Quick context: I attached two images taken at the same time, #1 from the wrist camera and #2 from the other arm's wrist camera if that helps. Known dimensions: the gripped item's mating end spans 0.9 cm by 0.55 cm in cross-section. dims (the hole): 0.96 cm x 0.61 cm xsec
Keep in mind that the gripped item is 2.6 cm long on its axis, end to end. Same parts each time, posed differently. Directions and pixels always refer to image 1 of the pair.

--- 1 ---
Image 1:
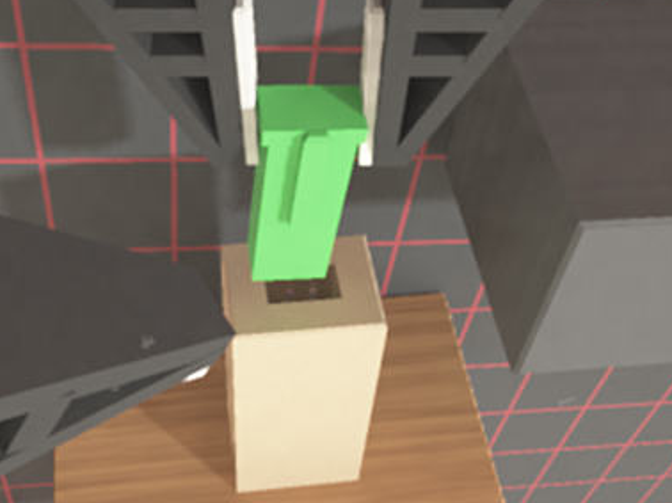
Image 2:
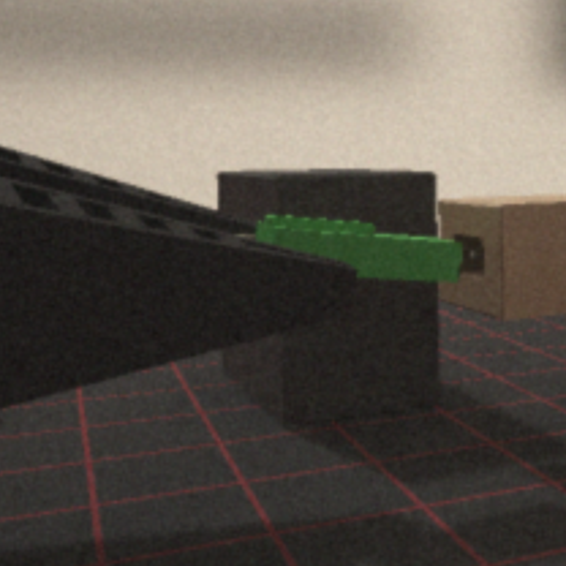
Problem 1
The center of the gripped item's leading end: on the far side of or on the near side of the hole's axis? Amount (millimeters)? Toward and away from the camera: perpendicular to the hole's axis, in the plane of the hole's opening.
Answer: near side, 0.4 mm

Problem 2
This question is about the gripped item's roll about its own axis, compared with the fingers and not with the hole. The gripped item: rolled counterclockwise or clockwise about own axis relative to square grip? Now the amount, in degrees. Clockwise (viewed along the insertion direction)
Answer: counterclockwise, 8.1°

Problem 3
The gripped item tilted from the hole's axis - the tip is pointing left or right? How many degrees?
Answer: left, 4.6°
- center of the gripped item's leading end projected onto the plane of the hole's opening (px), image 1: [284, 284]
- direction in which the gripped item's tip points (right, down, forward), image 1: [-0.12, 0.45, 0.89]

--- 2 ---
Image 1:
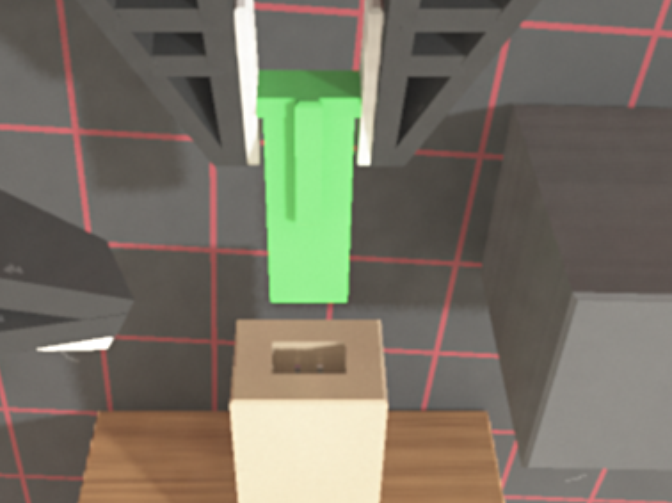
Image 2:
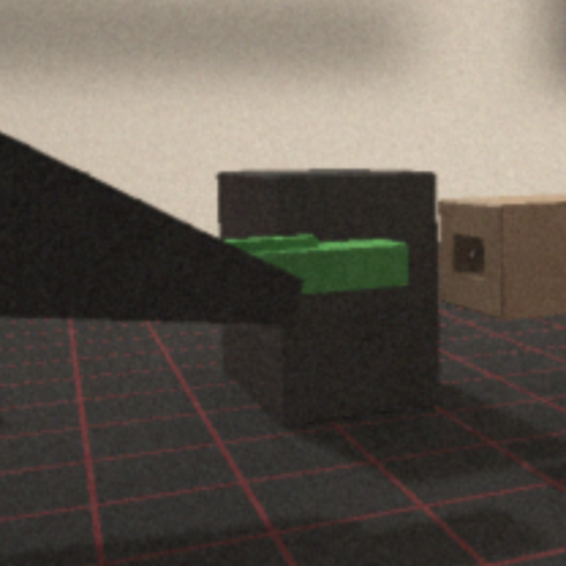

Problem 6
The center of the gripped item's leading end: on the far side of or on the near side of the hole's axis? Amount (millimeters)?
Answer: 0.0 mm

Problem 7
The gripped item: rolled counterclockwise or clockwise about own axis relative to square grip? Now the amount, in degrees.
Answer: 0.0°

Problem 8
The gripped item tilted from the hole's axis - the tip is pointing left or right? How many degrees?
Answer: 0.0°
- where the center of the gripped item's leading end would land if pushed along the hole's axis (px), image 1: [308, 357]
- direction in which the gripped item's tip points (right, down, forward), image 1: [0.00, 0.70, 0.72]

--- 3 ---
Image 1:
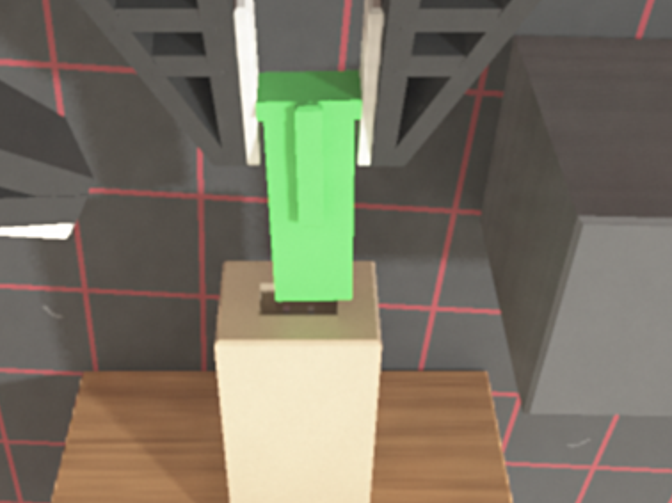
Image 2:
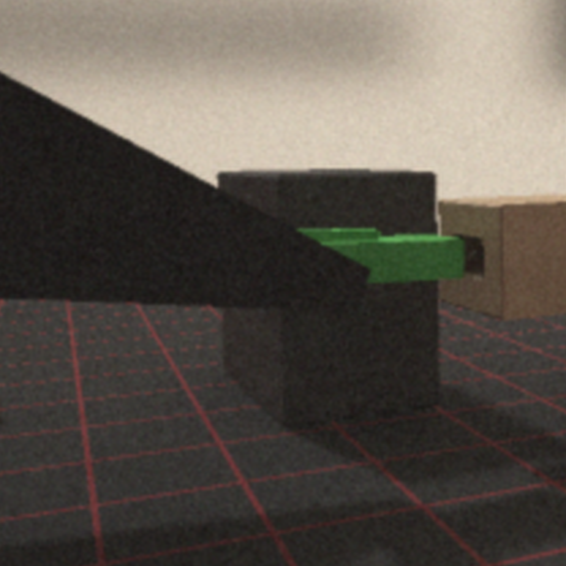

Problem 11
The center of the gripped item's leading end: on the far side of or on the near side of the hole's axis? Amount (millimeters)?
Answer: 0.0 mm

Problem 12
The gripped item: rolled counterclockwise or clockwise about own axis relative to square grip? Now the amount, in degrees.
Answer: 0.0°

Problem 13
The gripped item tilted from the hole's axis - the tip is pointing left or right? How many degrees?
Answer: right, 1.3°
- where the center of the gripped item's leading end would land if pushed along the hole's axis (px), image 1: [313, 299]
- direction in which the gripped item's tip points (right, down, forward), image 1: [0.02, 0.67, 0.74]

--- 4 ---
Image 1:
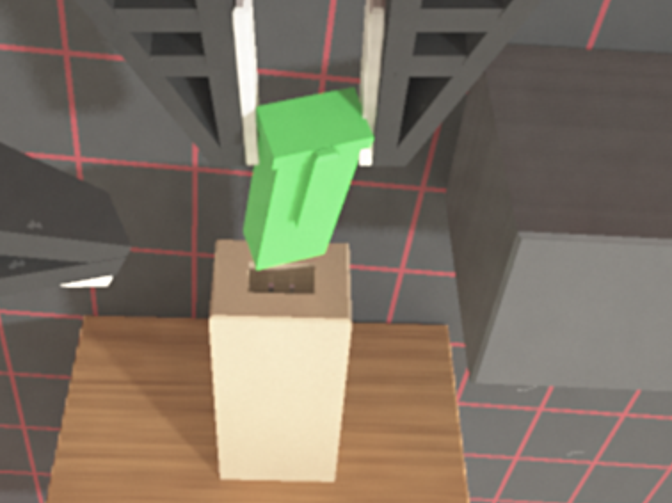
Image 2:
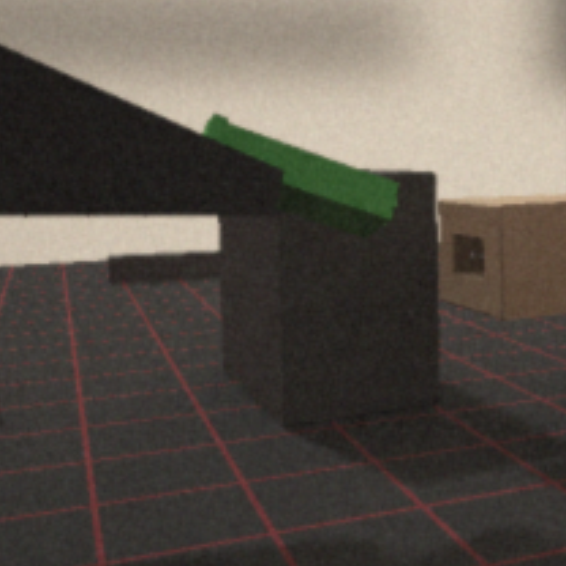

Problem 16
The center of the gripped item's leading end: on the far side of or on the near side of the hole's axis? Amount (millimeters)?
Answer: near side, 7.0 mm

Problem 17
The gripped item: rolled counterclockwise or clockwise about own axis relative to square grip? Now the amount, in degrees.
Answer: counterclockwise, 18.7°

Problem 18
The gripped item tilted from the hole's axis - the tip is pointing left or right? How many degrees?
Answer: left, 6.3°
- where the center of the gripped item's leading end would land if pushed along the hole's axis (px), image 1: [282, 314]
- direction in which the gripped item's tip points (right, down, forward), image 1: [-0.15, 0.29, 0.94]

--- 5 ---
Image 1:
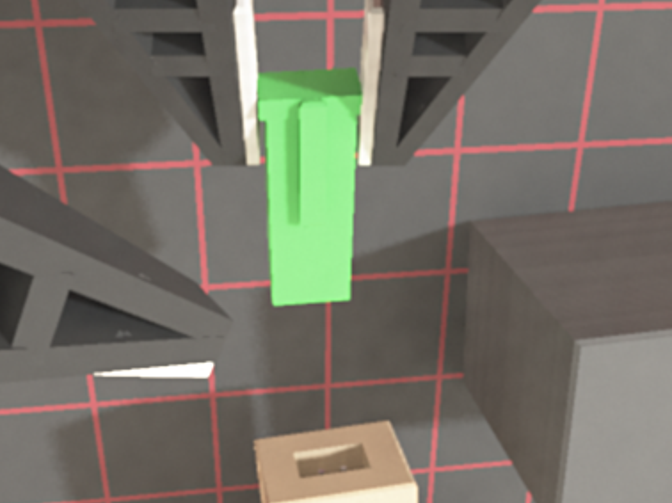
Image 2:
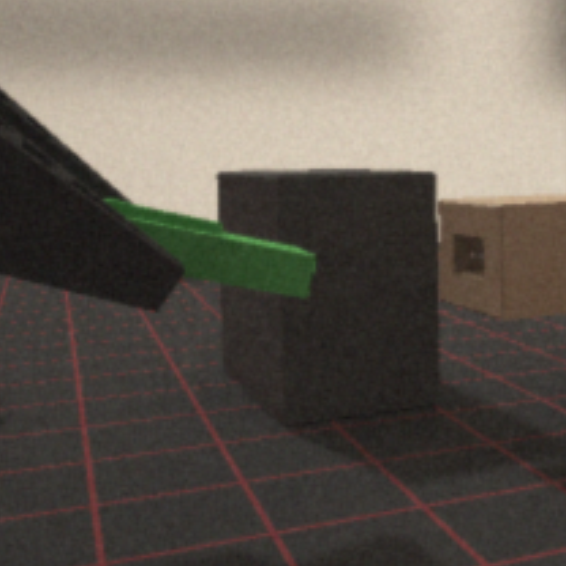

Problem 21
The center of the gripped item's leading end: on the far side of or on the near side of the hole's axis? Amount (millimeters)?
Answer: far side, 0.2 mm

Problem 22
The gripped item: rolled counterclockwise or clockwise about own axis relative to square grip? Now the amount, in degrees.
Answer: counterclockwise, 6.7°

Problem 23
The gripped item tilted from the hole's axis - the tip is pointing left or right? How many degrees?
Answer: left, 3.6°
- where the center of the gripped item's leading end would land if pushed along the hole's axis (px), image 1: [321, 460]
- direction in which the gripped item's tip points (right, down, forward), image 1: [0.00, 0.70, 0.72]

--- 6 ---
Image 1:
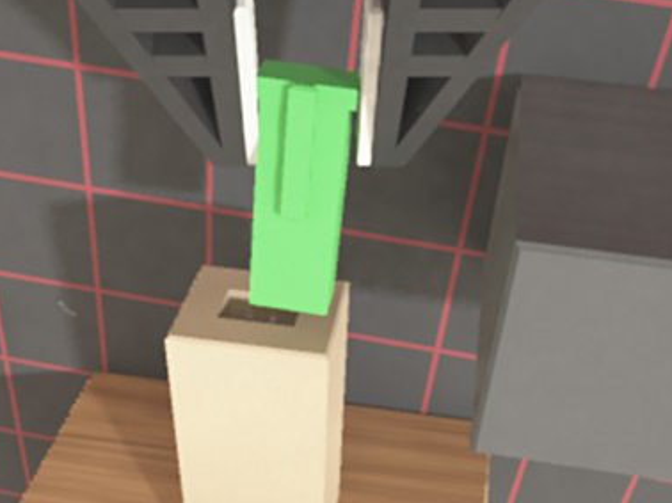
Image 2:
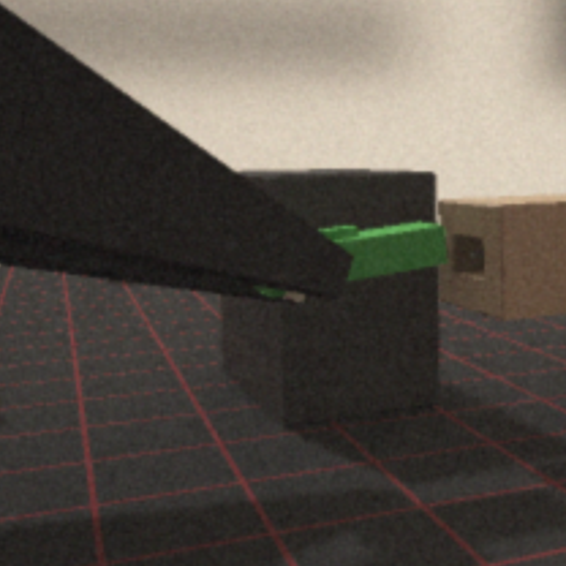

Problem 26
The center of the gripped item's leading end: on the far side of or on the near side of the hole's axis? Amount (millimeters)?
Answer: near side, 2.8 mm

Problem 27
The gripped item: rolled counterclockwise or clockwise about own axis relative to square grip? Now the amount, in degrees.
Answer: clockwise, 9.4°

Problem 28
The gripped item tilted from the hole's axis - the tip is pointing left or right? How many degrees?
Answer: left, 4.1°
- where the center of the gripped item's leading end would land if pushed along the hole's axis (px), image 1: [292, 321]
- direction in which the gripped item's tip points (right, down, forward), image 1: [-0.08, 0.80, 0.60]
